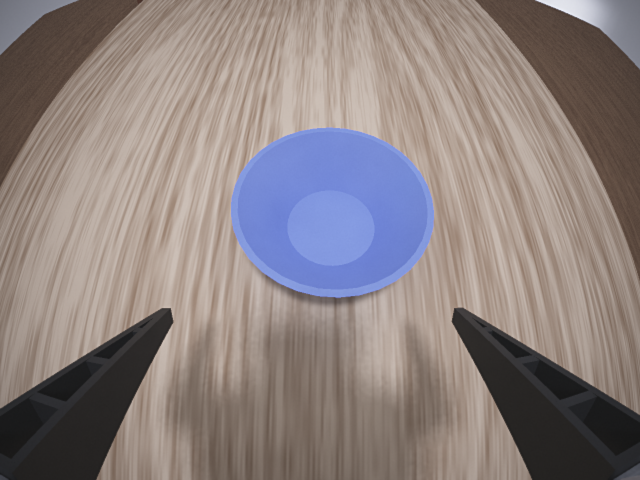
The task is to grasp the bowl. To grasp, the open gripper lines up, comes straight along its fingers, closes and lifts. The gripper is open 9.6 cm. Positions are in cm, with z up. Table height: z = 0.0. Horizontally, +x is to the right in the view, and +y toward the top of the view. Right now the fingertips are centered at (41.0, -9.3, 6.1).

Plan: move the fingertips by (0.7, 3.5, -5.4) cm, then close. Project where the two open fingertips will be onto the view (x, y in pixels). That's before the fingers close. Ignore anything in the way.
(235, 278) and (417, 277)

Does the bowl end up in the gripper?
No

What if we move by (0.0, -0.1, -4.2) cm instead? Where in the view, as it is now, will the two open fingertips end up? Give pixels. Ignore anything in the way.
(207, 341) and (417, 341)

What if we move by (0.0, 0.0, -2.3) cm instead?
(194, 330) and (430, 330)

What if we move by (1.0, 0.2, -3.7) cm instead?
(225, 334) and (440, 331)

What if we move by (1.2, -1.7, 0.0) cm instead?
(200, 367) and (490, 359)

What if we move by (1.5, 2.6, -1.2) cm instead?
(229, 261) and (464, 260)

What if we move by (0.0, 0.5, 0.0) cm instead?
(174, 301) and (450, 301)

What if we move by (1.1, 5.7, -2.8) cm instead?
(236, 216) and (431, 217)
